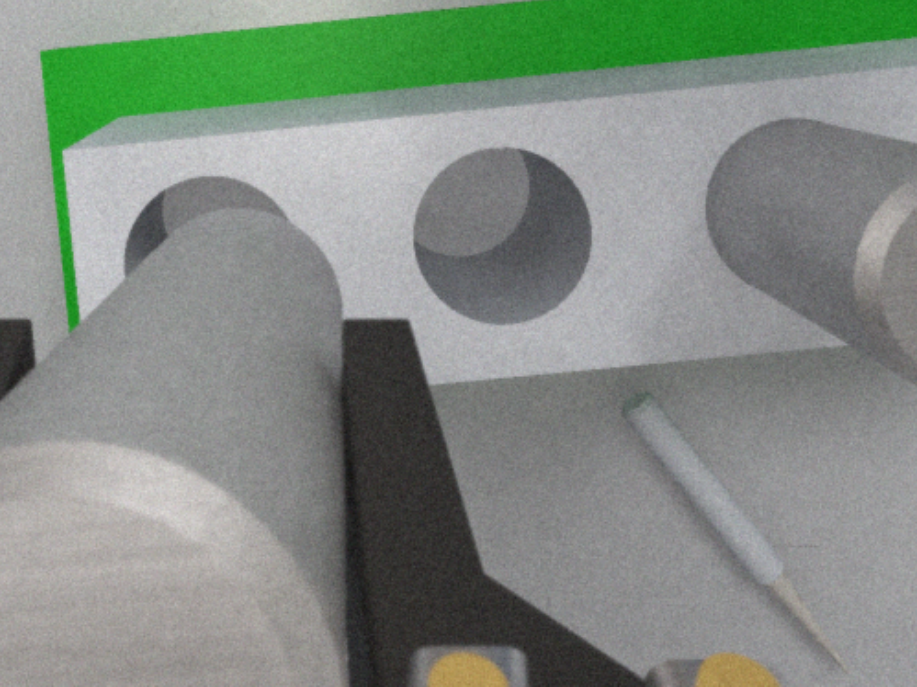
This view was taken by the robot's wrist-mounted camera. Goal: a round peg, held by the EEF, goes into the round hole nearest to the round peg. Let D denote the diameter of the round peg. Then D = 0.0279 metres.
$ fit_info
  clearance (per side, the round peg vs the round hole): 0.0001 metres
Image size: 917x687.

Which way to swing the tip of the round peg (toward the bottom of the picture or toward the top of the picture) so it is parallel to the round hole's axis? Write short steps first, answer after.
Tip at (240, 309)
50 mm back along its center line: (186, 440)
If it were straight, that would be at (206, 471)
The difference has a component of 30.6 px toward the top of the picture
At about 11.26 px/mm, that's 30.6 / 11.26 = 2.7 mm
Its rear end leans asin(2.7 / 50) = 3° that way, so its tip points toward the bottom of the picture
=> up
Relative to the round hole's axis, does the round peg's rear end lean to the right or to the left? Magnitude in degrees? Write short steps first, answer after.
Tip at (240, 309)
50 mm back along its center line: (186, 440)
If it were straight, that would be at (206, 471)
The difference has a component of 20.3 px to the left
At about 11.33 px/mm, that's 20.3 / 11.33 = 1.8 mm
Its rear end leans asin(1.8 / 50) = 2° that way, so its tip points to the right
=> left, 2°
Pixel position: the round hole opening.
(212, 264)
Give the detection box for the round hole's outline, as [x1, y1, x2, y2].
[124, 176, 300, 352]
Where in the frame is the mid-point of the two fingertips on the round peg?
(190, 418)
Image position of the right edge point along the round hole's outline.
(301, 264)
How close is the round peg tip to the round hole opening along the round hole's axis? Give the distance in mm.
Hard to tell from nearly end-on: about 8 to 26 mm. A look from the side would help.
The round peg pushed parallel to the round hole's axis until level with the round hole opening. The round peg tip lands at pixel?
(249, 267)
